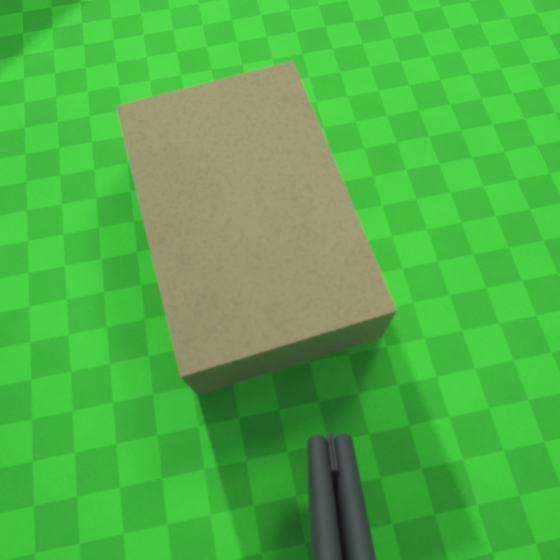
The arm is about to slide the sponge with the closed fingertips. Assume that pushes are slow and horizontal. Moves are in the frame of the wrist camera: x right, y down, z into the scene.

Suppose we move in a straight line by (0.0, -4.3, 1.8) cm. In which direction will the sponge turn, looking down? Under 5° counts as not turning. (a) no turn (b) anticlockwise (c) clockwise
b
